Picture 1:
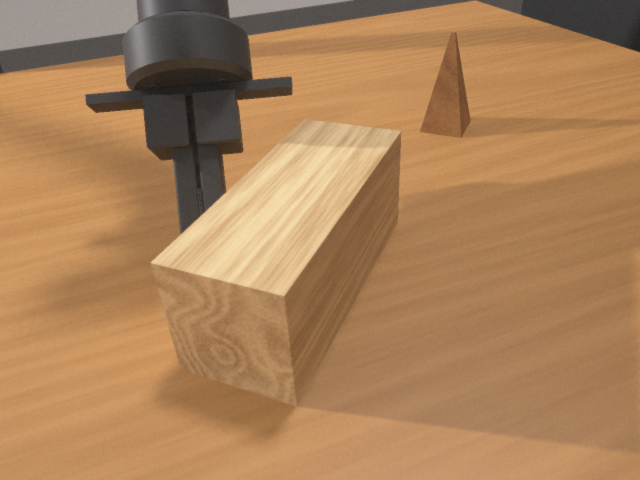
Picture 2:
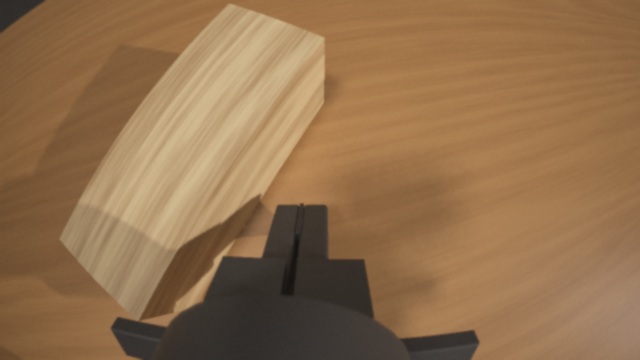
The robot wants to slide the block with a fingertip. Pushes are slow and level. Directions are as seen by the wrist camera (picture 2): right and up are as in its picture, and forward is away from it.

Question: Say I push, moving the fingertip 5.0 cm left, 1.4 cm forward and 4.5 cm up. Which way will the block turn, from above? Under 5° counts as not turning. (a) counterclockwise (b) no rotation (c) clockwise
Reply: a
